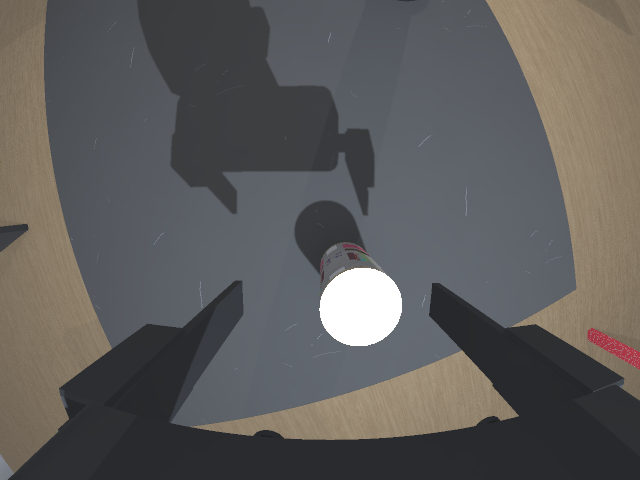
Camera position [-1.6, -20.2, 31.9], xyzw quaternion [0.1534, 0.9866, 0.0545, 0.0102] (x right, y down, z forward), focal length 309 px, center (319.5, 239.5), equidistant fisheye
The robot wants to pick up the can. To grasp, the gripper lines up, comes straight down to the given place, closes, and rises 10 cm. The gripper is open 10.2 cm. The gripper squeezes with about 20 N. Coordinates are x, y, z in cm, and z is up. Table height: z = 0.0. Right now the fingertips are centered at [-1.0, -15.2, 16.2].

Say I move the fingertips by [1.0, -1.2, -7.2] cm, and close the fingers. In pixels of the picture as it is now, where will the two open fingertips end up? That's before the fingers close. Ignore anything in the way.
[249, 259] and [383, 261]

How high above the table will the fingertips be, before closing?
9.0 cm

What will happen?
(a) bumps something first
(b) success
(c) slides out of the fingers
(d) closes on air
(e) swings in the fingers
a

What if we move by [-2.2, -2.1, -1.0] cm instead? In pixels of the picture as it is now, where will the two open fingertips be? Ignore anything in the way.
[271, 246] and [450, 248]

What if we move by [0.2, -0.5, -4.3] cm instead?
[253, 271] and [404, 274]

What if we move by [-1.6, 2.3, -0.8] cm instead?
[286, 322] and [456, 319]

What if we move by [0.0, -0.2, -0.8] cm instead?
[245, 290] and [425, 292]

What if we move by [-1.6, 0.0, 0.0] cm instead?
[271, 288] and [455, 289]

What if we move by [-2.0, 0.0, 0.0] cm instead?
[277, 287] and [461, 287]

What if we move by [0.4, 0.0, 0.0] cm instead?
[236, 299] and [423, 301]
